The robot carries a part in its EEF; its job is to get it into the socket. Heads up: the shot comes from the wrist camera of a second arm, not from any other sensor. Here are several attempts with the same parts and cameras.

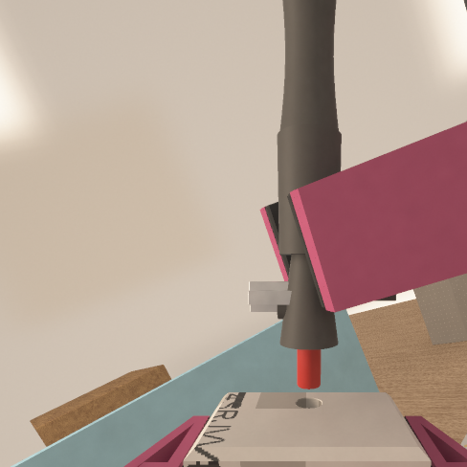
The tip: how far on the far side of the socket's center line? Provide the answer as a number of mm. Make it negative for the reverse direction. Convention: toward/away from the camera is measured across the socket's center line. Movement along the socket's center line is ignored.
0

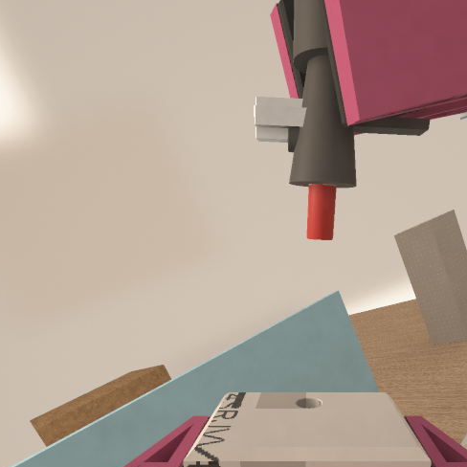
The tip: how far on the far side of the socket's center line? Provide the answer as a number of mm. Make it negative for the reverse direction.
-1

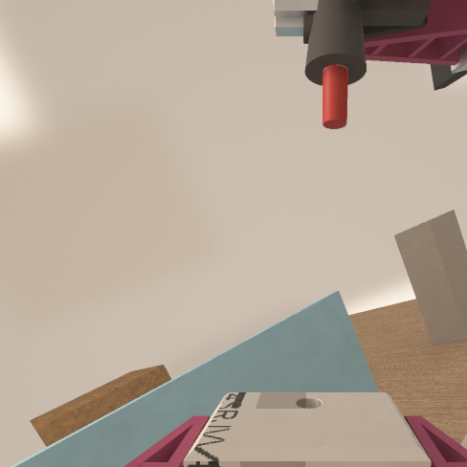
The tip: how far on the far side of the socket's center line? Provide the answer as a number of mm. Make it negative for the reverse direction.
8

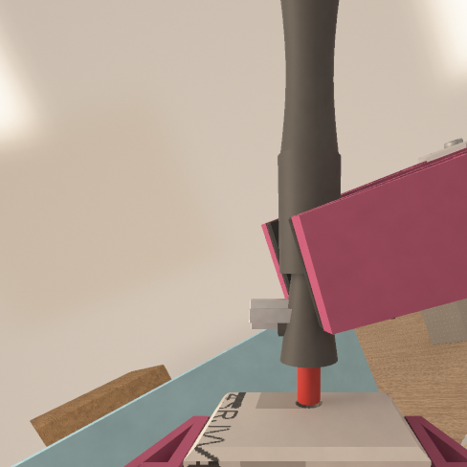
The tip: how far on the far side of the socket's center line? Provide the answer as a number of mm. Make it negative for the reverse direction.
0

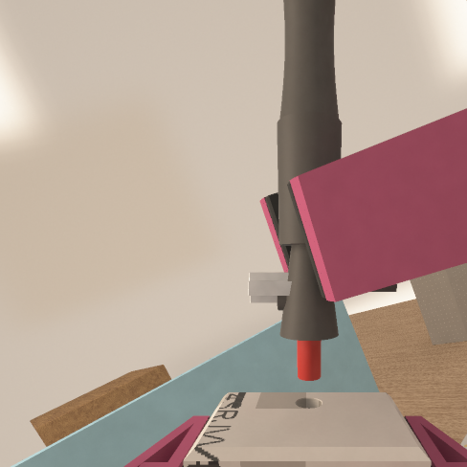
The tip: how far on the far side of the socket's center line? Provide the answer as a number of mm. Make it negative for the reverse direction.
0

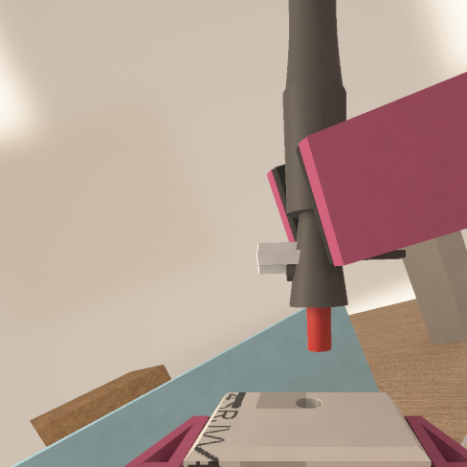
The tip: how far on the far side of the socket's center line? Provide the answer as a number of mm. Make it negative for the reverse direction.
1

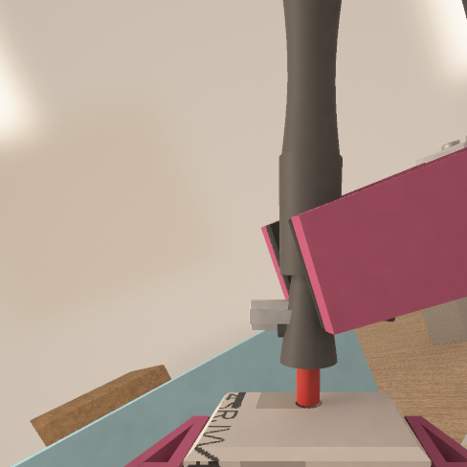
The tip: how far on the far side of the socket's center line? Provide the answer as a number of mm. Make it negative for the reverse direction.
0

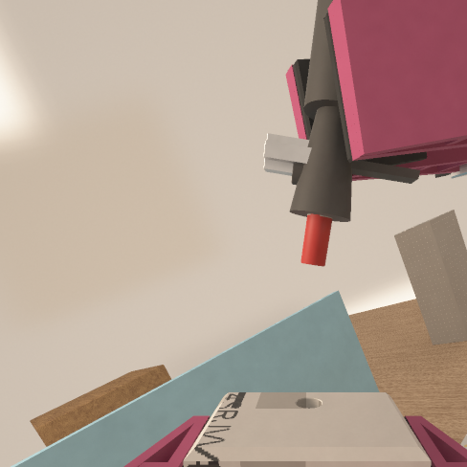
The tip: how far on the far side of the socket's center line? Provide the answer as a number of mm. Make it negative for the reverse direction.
2
